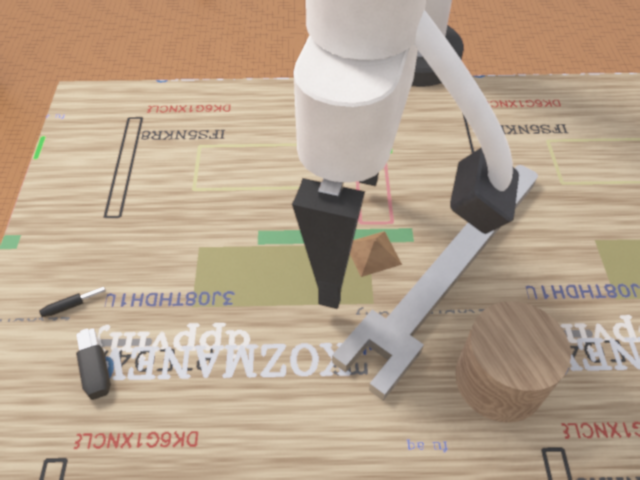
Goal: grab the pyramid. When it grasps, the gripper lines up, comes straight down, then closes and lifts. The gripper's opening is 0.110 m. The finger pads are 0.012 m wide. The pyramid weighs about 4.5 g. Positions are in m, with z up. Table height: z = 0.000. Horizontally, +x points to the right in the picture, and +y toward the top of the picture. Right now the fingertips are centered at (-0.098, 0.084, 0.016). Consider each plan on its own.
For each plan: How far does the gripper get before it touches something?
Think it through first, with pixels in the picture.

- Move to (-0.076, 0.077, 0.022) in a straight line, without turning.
Path of the gripper's tip: (350, 237) to (380, 239)
Height above the table: 0.016 m to 0.022 m
Nothing is in the way.
Answer: All the way

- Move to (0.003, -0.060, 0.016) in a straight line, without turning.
Path of the gripper's tip: (350, 237) to (519, 422)
Height above the table: 0.016 m to 0.016 m
After 0.162 m, a finger hits the cylinder at (525, 304).
Answer: About 0.162 m

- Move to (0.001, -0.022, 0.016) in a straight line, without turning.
Path of the gripper's tip: (350, 237) to (506, 366)
Height above the table: 0.016 m to 0.016 m
Nothing is in the way.
Answer: All the way
